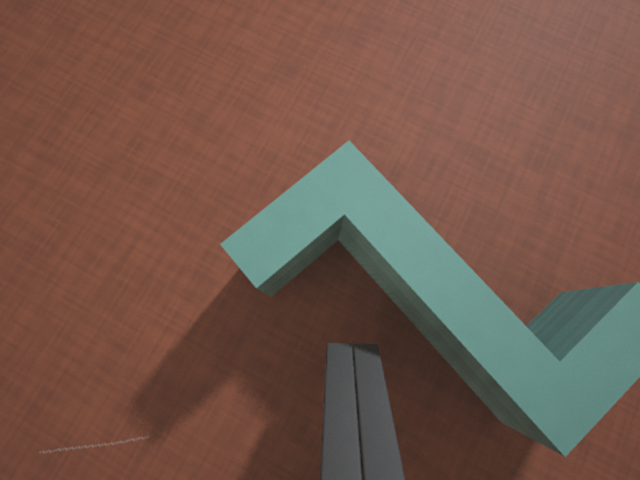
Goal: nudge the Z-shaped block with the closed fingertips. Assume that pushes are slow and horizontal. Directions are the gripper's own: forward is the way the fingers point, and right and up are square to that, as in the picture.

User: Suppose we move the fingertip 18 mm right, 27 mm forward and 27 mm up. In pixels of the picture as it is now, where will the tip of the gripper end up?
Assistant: (404, 243)

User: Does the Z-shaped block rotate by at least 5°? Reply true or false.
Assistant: true
